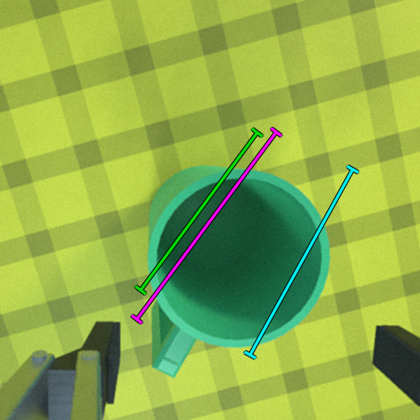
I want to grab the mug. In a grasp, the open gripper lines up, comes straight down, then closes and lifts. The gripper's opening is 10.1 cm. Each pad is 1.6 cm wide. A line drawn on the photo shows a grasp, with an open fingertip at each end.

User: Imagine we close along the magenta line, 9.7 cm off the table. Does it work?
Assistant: Yes
